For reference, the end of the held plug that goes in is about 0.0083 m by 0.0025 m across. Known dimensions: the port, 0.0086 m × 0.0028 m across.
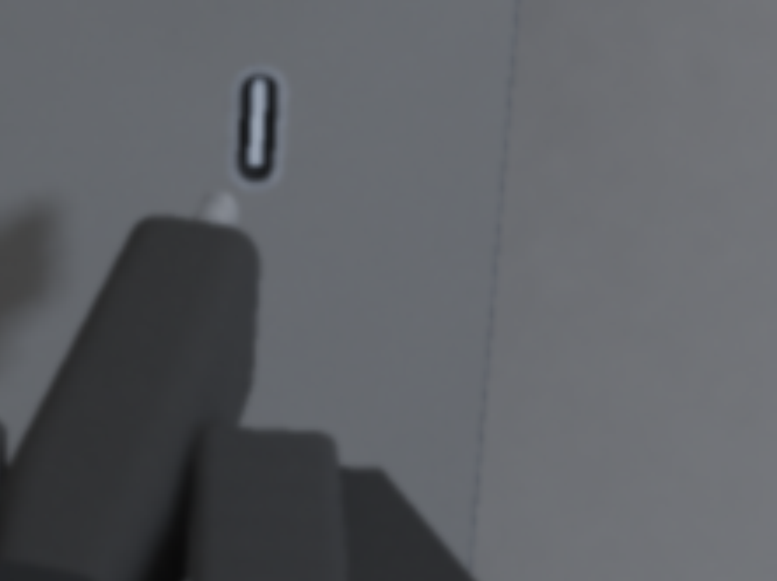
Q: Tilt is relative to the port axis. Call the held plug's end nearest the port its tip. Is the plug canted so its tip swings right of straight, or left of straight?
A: Right
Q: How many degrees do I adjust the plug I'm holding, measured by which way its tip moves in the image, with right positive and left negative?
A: -11.5°
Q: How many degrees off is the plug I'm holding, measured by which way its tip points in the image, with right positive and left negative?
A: 11.5°
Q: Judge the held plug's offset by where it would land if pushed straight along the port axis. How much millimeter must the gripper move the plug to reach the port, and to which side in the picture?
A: 2.7 mm to the right
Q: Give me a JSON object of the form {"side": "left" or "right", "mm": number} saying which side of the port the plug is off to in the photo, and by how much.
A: {"side": "left", "mm": 2.7}
